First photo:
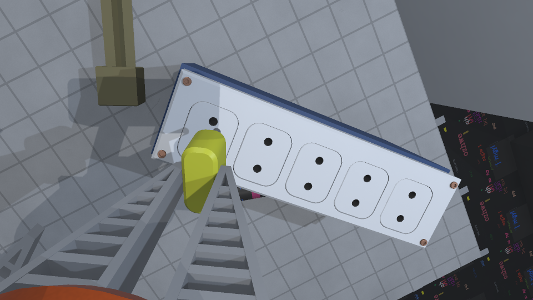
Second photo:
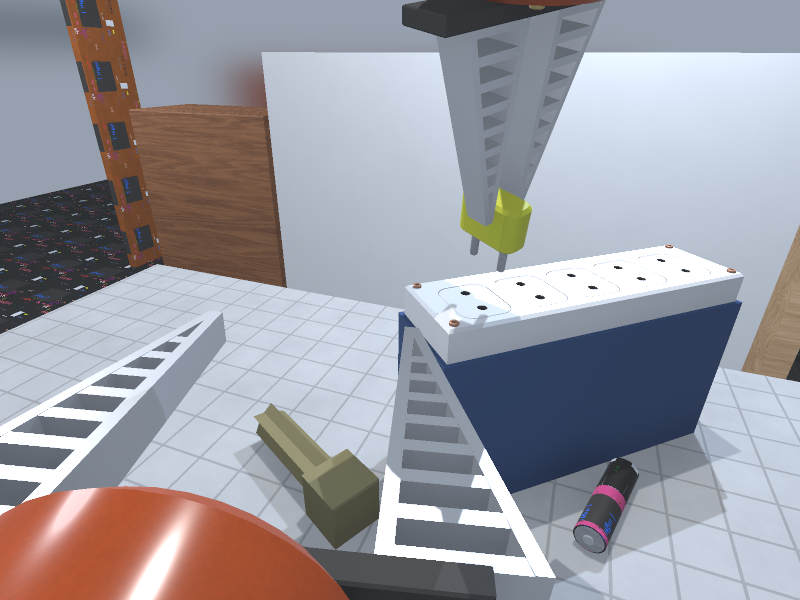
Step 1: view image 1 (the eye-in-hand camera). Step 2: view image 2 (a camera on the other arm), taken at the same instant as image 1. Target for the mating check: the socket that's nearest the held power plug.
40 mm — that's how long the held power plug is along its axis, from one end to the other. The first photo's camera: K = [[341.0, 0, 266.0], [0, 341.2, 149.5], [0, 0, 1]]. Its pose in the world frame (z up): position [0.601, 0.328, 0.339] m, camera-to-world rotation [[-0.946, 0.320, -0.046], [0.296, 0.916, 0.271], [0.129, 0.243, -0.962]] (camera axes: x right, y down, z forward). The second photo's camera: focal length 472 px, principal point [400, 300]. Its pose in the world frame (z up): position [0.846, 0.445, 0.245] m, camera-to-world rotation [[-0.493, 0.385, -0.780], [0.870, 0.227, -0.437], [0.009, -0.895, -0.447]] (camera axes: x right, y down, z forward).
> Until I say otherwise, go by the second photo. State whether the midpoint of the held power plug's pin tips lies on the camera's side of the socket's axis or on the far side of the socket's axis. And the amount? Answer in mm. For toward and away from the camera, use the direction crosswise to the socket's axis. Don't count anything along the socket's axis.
3.5 mm to the far side
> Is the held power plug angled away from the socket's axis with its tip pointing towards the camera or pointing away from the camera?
away
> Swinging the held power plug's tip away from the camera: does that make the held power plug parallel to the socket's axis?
no
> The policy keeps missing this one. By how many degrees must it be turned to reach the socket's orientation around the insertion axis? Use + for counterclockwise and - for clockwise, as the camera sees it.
-19.4°
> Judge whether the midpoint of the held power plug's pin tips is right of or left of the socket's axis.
right
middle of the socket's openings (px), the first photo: [207, 135]
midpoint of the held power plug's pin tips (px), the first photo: [217, 146]
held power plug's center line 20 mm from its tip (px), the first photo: [209, 163]
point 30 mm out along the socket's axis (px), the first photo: [205, 147]
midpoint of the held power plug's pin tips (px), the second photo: [486, 261]
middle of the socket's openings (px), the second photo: [473, 300]
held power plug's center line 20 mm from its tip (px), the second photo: [491, 230]
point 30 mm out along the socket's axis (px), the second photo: [478, 248]
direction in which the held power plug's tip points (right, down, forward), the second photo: [0.00, 0.73, 0.68]
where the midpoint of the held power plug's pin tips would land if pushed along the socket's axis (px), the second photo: [483, 298]
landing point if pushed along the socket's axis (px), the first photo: [217, 138]
